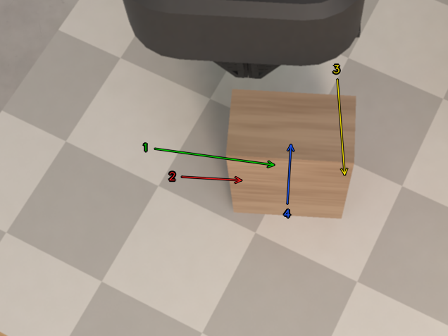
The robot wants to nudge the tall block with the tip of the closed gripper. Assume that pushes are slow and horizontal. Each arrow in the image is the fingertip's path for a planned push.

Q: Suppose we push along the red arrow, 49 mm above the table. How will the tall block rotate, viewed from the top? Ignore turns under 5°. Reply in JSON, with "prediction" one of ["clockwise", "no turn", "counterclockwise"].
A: {"prediction": "counterclockwise"}
